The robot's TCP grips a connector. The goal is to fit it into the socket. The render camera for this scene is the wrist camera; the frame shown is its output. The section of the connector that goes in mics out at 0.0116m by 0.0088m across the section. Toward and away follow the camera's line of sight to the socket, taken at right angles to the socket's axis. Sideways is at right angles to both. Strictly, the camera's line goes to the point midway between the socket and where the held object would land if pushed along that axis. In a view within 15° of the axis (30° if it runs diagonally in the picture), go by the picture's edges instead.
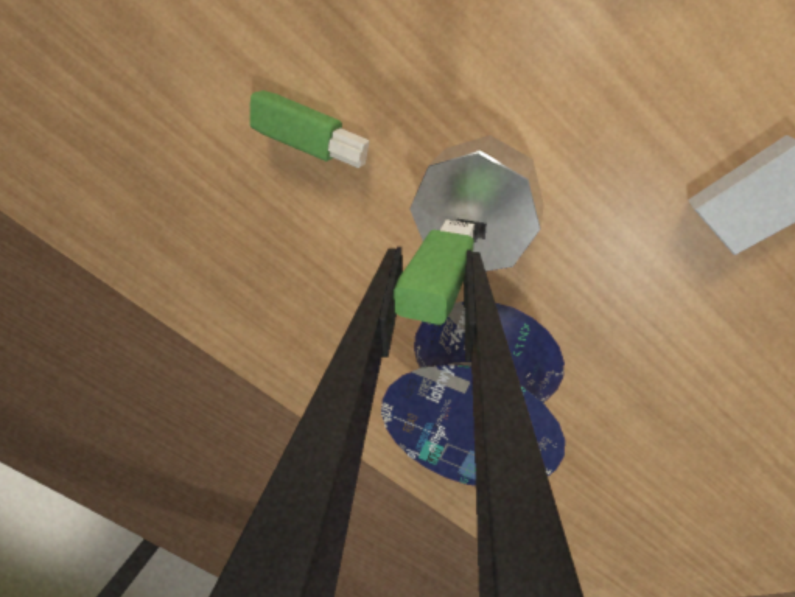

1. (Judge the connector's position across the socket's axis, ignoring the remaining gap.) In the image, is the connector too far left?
Yes
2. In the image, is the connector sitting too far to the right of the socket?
No
